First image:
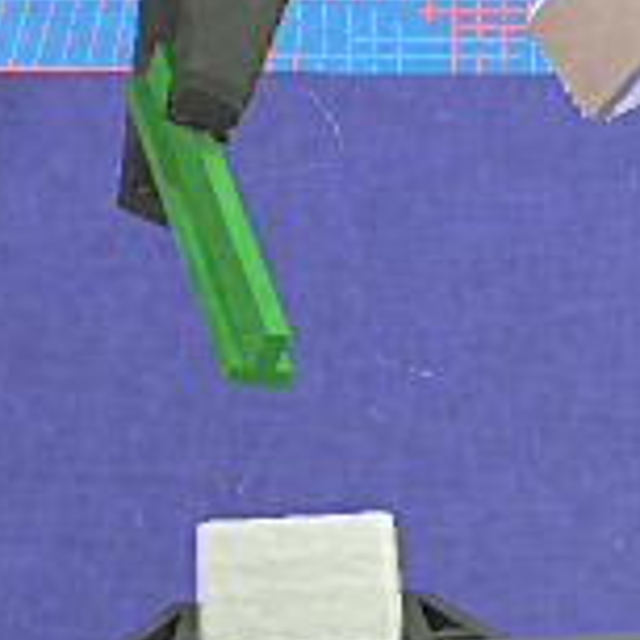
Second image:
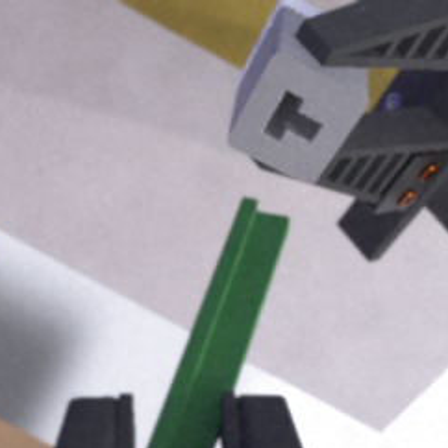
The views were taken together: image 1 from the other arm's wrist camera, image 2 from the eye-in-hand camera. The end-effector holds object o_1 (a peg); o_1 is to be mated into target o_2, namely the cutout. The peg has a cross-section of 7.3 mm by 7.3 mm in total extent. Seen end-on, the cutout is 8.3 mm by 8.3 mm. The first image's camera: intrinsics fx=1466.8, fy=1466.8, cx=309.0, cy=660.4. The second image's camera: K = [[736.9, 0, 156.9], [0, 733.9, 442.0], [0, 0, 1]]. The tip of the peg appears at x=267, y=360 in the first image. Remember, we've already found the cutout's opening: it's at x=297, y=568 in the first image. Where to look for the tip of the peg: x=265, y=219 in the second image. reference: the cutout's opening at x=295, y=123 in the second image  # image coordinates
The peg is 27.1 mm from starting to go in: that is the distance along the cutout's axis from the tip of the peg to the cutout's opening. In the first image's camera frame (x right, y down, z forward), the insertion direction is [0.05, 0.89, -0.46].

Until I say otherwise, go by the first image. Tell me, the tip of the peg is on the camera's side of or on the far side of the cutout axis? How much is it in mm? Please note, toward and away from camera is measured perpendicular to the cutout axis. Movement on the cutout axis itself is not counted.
Far side, 2 mm
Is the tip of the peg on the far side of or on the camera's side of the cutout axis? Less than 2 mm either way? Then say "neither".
Far side
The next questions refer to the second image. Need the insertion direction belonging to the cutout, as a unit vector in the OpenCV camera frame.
[0.16, -0.78, 0.61]
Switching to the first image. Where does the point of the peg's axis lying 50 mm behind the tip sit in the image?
x=161, y=73
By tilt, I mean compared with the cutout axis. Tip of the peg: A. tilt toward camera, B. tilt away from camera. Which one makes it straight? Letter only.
B
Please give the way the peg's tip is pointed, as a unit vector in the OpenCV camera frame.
[0.28, 0.81, -0.52]
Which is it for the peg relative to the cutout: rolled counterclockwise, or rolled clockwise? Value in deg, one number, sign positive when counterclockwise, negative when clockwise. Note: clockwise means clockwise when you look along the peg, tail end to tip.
25
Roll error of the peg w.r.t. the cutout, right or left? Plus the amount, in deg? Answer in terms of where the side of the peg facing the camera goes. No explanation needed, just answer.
Right, 25 degrees
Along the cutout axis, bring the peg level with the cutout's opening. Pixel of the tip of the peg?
x=278, y=582
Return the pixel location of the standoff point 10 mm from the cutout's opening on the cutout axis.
x=292, y=481
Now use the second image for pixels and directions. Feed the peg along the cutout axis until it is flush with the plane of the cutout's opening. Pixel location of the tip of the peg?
x=277, y=126
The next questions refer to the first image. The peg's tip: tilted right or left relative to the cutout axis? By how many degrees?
Right, 13 degrees
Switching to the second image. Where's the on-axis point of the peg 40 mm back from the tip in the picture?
x=185, y=443
